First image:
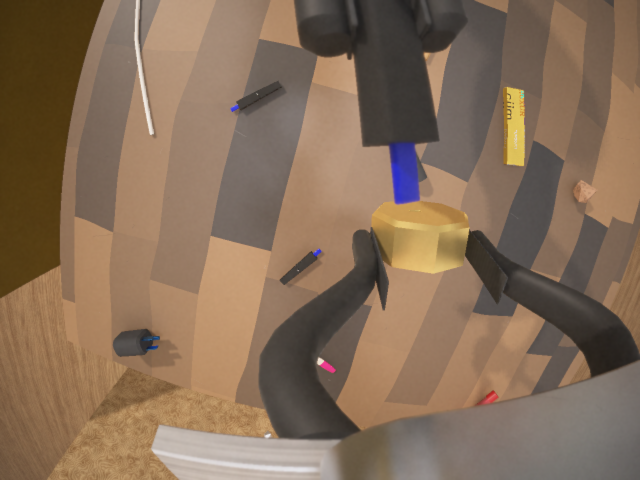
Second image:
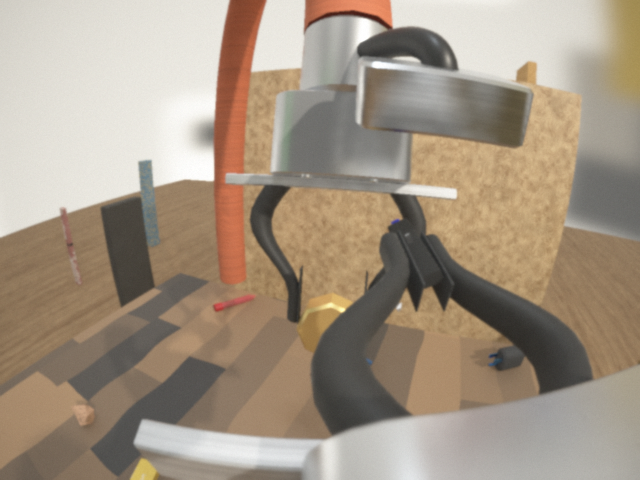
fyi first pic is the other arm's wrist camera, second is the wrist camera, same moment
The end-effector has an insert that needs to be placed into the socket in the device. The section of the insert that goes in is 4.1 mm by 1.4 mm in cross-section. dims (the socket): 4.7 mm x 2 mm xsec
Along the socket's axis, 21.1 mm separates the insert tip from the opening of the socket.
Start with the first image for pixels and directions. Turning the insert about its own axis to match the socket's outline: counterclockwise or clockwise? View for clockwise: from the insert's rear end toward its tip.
Clockwise
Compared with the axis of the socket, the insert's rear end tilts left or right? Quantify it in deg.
Left, 9°
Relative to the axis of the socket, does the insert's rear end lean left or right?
Left
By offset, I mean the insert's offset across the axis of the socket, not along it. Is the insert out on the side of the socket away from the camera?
No
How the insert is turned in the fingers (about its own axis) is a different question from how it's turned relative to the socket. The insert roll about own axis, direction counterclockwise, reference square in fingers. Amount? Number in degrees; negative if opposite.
+29
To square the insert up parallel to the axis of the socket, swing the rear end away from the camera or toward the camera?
Toward
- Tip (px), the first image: [407, 202]
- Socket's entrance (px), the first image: [415, 210]
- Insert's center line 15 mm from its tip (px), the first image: [394, 88]
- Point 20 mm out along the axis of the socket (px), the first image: [419, 156]
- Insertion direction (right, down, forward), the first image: [0.00, 0.93, 0.36]
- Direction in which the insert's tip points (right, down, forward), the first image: [0.12, 0.97, 0.21]
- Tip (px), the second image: [395, 221]
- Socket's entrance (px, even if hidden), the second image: [333, 334]
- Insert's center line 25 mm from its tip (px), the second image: [410, 245]
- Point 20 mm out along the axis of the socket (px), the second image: [331, 353]
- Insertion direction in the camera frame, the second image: [0.09, -0.24, 0.97]
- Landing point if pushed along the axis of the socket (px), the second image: [389, 213]
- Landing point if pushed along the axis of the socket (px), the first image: [392, 334]
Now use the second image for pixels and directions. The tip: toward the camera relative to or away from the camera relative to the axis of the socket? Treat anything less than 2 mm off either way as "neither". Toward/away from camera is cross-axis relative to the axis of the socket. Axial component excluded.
Toward
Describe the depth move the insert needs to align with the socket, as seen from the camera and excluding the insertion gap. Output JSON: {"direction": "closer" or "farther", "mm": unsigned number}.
{"direction": "farther", "mm": 66.5}
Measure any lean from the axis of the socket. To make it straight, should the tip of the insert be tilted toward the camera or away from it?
The tip should be tilted 10° away from the camera.
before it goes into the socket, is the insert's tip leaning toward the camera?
yes
